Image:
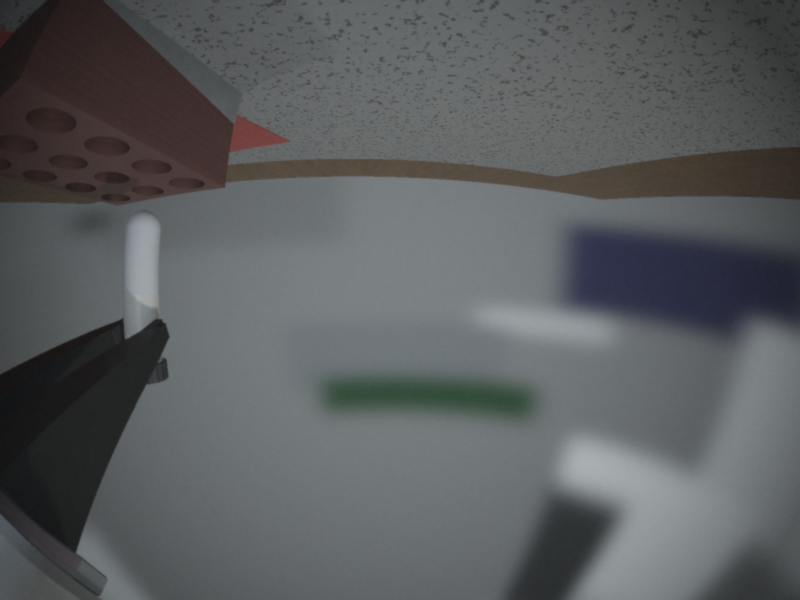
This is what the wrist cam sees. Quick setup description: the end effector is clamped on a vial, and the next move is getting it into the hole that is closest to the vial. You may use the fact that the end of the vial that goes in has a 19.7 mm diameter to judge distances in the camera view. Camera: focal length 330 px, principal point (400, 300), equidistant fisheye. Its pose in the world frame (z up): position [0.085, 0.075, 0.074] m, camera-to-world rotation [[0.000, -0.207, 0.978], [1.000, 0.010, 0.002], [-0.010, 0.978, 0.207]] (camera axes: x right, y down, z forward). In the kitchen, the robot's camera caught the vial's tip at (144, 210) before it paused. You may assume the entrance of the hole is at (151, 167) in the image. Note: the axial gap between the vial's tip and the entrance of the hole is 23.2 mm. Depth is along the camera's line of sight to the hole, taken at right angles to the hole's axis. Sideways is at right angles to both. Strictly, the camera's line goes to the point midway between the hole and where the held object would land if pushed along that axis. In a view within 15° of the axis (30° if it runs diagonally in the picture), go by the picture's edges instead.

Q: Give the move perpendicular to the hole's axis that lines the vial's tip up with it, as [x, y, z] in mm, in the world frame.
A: [0.2, 0.8, 0.0]
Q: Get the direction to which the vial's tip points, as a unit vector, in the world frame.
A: [0.16, 0.00, -0.99]
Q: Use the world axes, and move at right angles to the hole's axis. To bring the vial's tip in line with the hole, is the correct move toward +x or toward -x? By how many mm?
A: 0.2 mm +x
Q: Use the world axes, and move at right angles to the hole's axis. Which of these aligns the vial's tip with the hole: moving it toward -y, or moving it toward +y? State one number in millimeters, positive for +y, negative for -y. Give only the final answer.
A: 0.8
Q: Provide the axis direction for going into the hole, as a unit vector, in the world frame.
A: [0.16, 0.00, -0.99]
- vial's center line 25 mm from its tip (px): (141, 260)
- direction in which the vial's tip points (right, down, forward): [0.01, -1.00, -0.05]
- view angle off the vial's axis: 78.3 degrees
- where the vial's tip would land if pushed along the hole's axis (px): (150, 167)
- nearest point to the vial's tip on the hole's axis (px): (145, 210)
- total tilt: 0.1 degrees
